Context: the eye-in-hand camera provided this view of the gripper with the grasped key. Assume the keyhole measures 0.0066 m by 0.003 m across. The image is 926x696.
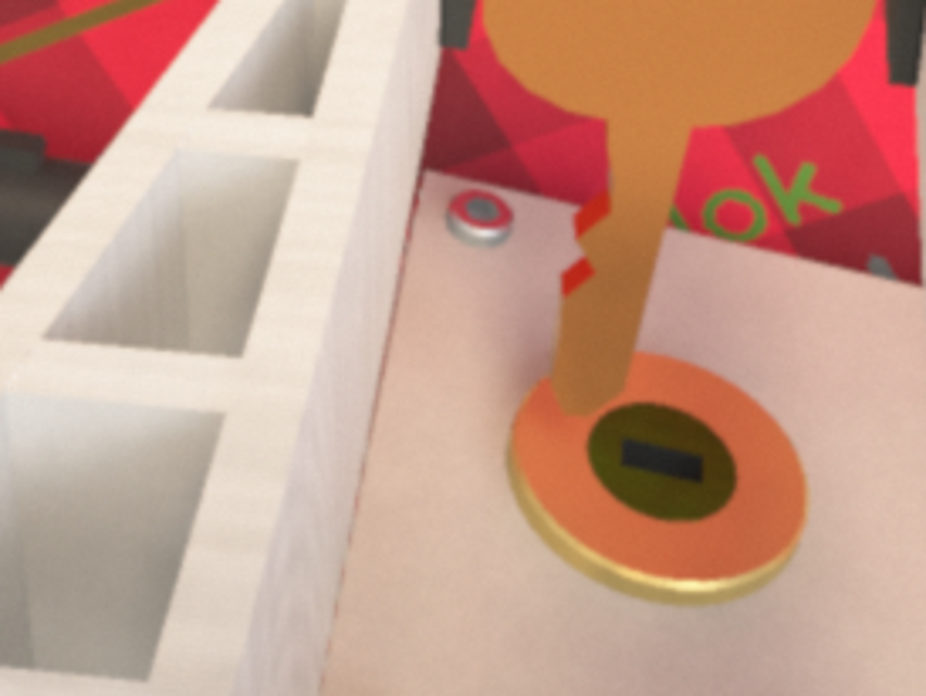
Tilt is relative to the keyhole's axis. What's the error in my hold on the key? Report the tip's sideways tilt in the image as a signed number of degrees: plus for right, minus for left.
3°

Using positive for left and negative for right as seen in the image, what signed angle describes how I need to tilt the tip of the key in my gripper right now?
3°

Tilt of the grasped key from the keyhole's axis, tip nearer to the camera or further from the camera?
Further

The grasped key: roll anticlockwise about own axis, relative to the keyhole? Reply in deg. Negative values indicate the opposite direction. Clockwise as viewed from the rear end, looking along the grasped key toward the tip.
9

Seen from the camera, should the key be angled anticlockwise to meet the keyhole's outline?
No

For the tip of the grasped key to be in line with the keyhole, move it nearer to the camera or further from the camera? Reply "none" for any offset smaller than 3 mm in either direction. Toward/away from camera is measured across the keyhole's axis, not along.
Further

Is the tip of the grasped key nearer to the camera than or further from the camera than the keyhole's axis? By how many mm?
Nearer, 5.0 mm

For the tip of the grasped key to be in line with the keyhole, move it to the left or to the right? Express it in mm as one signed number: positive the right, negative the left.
7.8

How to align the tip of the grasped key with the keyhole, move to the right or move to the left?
Right

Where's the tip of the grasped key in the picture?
x=575, y=402

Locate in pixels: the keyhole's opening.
x=662, y=461

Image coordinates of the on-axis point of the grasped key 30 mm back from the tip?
x=645, y=107

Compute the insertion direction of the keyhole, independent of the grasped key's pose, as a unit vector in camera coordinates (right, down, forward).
[-0.21, 0.84, 0.50]

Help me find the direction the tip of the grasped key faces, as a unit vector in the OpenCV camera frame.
[-0.15, 0.83, 0.53]

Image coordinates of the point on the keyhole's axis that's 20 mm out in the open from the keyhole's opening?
x=726, y=277

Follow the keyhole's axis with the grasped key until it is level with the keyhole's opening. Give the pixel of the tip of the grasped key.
x=553, y=470
